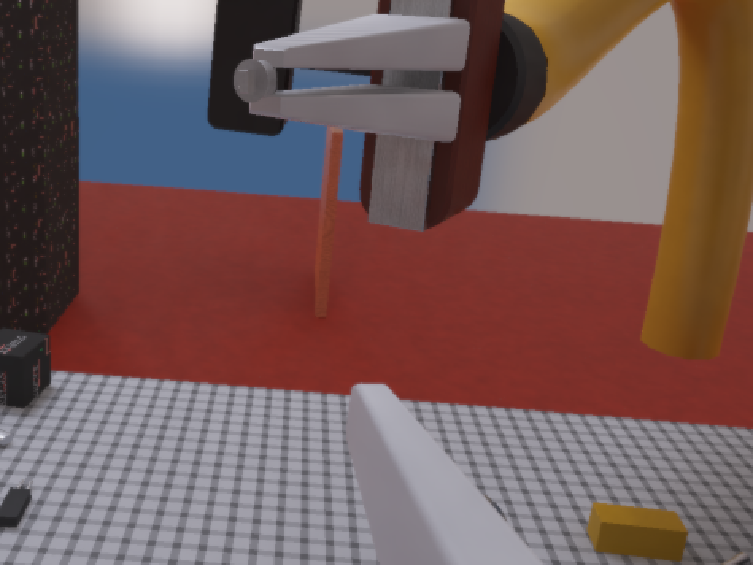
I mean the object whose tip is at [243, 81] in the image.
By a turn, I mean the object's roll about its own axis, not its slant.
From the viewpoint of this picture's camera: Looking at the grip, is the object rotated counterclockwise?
Yes

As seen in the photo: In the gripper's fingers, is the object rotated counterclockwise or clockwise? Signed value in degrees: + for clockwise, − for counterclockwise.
-6

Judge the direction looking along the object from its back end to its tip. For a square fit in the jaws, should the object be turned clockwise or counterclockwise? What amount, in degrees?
Counterclockwise, 6 degrees
